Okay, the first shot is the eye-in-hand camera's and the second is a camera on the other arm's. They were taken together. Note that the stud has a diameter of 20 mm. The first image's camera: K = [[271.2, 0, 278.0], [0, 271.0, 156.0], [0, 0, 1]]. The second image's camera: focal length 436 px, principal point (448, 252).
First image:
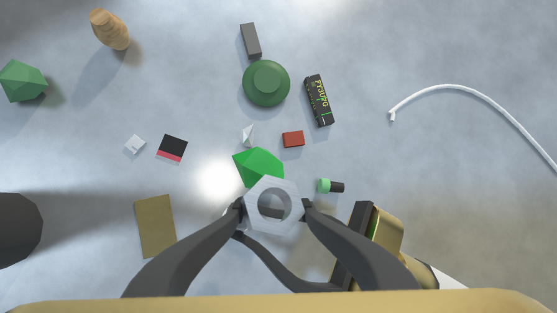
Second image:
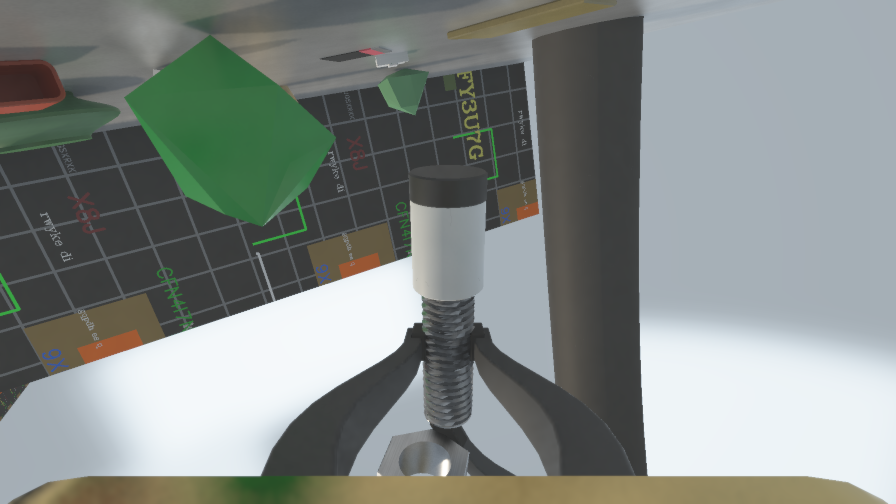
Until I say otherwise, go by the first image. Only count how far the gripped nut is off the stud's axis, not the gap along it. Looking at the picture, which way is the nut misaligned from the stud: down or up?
Up
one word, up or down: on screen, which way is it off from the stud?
up
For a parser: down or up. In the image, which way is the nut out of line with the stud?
up
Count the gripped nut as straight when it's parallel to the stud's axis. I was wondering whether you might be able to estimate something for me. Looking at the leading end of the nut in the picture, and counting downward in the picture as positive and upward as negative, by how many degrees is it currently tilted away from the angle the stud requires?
+3.8°
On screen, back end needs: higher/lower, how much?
Lower, 3.8°
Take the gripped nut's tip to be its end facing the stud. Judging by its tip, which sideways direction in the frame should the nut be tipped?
Right
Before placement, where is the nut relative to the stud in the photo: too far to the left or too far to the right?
It's too far to the right.
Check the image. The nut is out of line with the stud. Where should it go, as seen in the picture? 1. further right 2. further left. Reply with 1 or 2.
2
